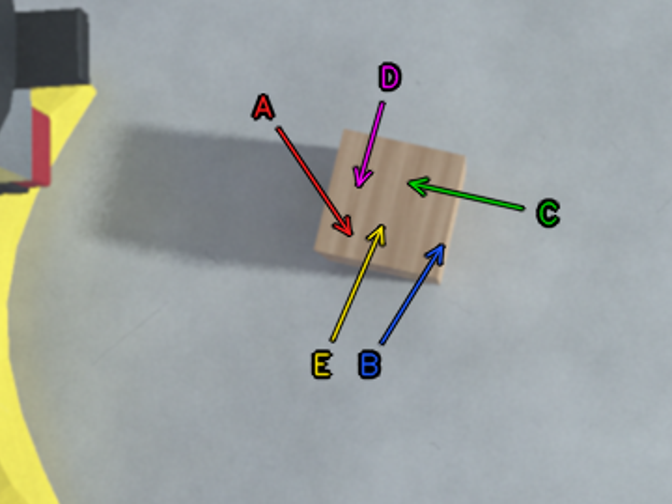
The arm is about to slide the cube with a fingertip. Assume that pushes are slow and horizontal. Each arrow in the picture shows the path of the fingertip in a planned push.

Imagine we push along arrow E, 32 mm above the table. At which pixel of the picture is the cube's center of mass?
(393, 210)

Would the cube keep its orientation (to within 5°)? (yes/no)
yes
